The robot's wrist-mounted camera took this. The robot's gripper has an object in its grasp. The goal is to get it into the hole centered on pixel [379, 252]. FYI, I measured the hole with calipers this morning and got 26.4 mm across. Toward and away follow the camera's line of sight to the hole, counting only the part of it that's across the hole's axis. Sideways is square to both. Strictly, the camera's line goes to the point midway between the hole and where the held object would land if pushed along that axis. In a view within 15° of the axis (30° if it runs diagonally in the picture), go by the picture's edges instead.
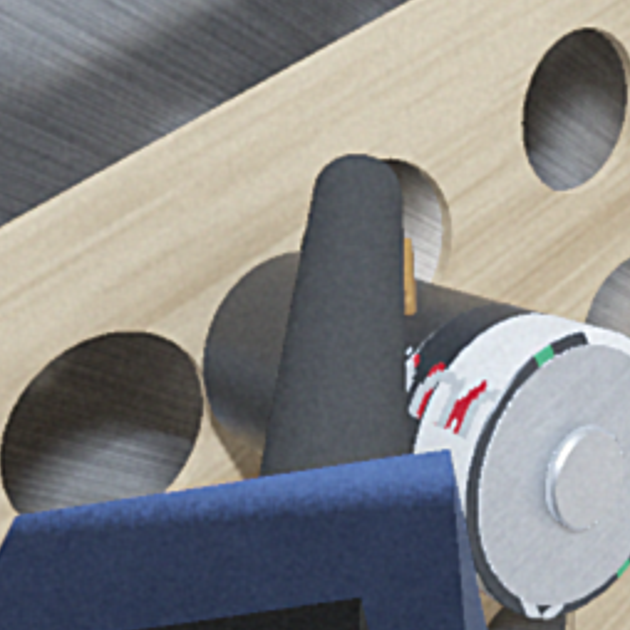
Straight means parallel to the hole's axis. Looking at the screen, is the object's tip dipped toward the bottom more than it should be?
Yes
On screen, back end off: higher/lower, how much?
Higher, 5°
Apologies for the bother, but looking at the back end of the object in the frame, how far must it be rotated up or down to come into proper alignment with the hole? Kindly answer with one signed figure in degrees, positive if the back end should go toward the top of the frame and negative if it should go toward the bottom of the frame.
-5°
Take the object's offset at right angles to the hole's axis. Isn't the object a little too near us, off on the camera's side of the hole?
Yes
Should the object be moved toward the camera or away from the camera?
away from the camera
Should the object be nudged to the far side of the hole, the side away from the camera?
Yes
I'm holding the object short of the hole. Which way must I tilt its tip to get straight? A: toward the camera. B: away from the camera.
A
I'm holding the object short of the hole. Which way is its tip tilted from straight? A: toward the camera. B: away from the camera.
B
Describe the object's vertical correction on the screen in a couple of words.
Move it up
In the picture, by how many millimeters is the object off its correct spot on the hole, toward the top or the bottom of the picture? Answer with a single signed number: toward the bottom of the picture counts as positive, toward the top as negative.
+17 mm
